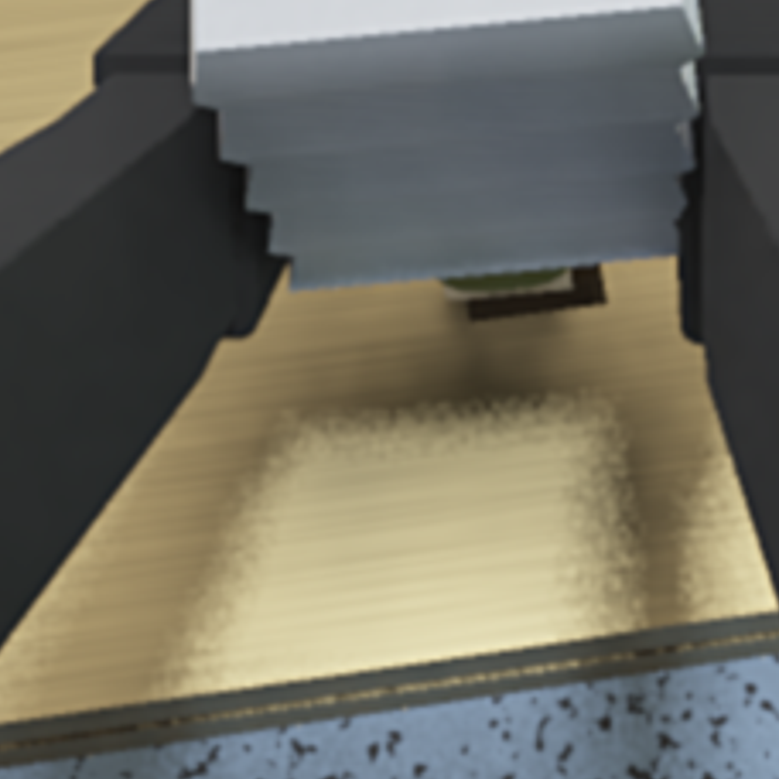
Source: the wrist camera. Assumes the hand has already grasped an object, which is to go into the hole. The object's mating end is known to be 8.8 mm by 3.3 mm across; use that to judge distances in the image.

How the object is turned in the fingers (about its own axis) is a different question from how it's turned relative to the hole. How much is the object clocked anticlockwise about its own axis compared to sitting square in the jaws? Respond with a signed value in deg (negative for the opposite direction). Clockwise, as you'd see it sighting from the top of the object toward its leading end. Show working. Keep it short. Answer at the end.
Across its leading end, its midline runs from (449, 278) to (566, 267)
Square in the fingers, that would run from (449, 272) to (567, 273)
So it's rolled about 6° anticlockwise
Final answer: 6
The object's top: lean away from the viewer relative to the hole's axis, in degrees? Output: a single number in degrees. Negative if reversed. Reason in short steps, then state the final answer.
If it were straight, the object would be seen about 22° from end-on
It's seen about 19° from end-on
Its top leans 22 - 19 = 3° toward the viewer, so its leading end points away from the viewer
Final answer: -3
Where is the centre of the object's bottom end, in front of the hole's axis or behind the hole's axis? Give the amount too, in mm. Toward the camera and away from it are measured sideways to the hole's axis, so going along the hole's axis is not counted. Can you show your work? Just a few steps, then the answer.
Leading end at (507, 273), hole at (534, 284)
Gap along the axis ≈ 2.9 mm
Pushed straight in, it lands at (507, 288)
Its miss has a component of 6.0 px toward the viewer
Scale that way ≈ 13.07 px/mm
Offset = 6.0 / 13.07 = 0.5 mm
Final answer: in front, 0.5 mm
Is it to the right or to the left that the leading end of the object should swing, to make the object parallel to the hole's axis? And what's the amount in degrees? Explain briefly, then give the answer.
Leading end at (507, 273)
30 mm back along its center line: (476, 101)
If it were straight, that would be at (518, 77)
The difference has a component of 40.0 px to the left
At about 17.64 px/mm, that's 40.0 / 17.64 = 2.3 mm
Its top leans asin(2.3 / 30) = 4° that way, so its leading end points to the right
Final answer: left, 4°
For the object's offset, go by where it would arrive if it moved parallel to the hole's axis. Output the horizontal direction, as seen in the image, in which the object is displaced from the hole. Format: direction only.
left
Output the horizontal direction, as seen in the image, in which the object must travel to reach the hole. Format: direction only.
right
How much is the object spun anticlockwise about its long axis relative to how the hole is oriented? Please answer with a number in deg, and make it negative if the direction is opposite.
-4
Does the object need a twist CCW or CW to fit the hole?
It needs a 4° twist CCW.
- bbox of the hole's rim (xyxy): [461, 246, 608, 322]
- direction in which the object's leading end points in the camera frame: [0.06, 0.42, 0.91]
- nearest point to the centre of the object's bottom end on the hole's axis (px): (535, 269)
